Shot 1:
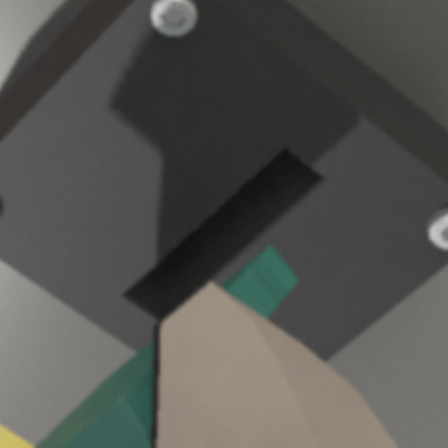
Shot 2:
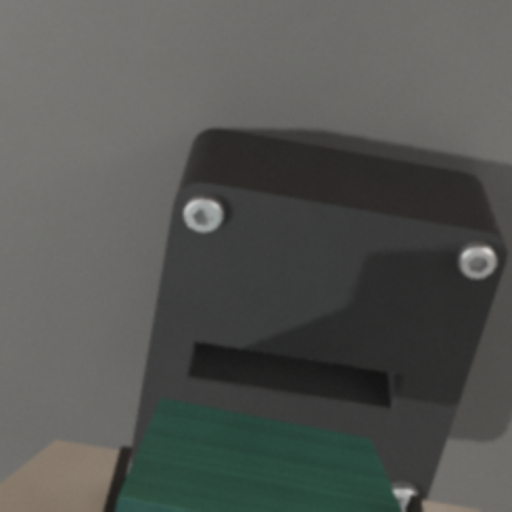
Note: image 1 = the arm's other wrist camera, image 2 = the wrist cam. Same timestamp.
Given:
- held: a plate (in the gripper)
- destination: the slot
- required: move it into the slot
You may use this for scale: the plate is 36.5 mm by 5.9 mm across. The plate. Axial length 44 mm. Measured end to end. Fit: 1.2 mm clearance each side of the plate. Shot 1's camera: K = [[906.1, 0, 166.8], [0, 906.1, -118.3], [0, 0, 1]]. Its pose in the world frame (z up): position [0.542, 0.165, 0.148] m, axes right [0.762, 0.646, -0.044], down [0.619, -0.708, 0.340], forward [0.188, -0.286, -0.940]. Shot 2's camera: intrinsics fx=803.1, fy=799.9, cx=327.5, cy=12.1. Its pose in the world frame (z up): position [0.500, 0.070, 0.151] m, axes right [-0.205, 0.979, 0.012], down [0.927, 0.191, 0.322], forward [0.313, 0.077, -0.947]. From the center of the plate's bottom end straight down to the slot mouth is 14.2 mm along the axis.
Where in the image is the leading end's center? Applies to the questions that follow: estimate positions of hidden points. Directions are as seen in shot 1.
(199, 329)
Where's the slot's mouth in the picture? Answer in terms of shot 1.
(221, 239)
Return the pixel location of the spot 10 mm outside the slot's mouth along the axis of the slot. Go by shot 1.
(222, 286)
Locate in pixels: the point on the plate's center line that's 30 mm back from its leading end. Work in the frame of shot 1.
(94, 440)
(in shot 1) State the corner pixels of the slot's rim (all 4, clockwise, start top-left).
(124, 295), (284, 149), (324, 179), (163, 321)
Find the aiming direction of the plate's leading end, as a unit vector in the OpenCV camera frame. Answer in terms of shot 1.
[0.44, 0.01, 0.90]
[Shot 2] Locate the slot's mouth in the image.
(295, 377)
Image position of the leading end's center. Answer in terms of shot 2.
(262, 436)
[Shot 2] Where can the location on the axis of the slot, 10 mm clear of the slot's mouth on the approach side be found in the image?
(293, 420)
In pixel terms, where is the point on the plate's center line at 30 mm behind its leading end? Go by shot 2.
(264, 506)
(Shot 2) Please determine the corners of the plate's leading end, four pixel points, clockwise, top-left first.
(160, 397), (370, 438), (363, 474), (152, 434)
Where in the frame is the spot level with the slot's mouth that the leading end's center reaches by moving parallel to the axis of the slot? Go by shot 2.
(267, 373)
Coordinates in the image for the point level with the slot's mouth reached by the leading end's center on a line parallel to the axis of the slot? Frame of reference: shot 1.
(200, 259)
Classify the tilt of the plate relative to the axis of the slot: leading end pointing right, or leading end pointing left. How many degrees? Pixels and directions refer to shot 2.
Left, 3°
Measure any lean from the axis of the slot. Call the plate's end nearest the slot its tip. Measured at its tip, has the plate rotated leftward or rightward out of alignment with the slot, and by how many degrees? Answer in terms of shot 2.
Leftward, 3°
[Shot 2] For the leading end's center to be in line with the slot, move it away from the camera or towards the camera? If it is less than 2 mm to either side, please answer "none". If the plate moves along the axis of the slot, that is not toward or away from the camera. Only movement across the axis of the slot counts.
none
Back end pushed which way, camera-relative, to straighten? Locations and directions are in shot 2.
Away from the camera.
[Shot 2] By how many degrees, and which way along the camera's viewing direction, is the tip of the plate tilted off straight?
31° away from the camera
